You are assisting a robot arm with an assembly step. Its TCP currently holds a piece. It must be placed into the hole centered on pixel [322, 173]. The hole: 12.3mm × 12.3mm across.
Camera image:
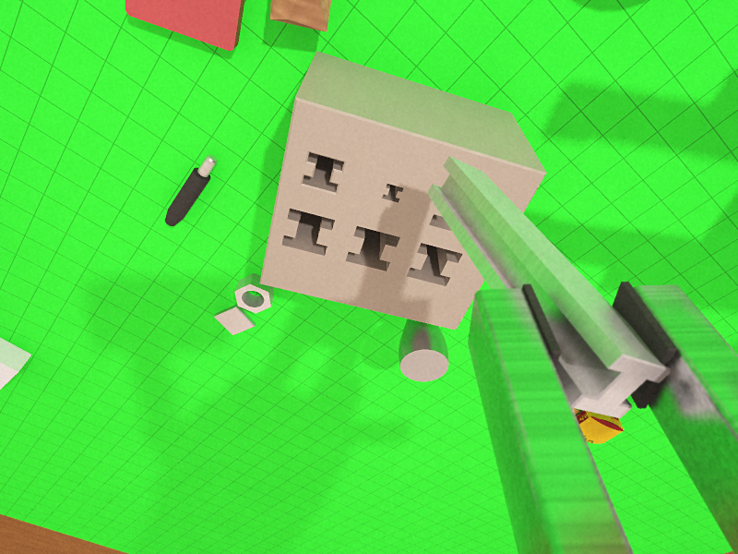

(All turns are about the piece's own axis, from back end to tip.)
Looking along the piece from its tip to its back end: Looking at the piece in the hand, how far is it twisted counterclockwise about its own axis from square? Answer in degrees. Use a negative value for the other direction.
+28.9
